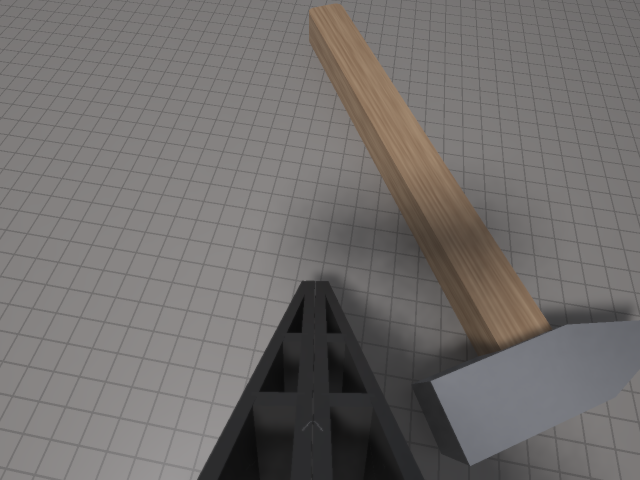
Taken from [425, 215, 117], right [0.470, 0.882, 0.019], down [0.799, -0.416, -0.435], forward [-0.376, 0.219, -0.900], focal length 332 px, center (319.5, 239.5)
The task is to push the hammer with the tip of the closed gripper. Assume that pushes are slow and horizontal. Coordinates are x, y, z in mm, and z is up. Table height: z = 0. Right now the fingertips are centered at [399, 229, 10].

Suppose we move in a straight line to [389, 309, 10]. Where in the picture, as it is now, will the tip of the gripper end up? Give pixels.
[482, 185]

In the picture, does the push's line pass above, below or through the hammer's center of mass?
Above it

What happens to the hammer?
It slides, and turns clockwise by about 35° (seen from above).

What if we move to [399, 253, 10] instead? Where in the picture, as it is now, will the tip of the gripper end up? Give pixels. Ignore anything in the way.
[377, 267]

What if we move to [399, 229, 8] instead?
[314, 300]

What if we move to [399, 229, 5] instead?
[315, 302]

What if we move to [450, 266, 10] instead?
[505, 394]

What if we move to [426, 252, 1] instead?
[411, 346]
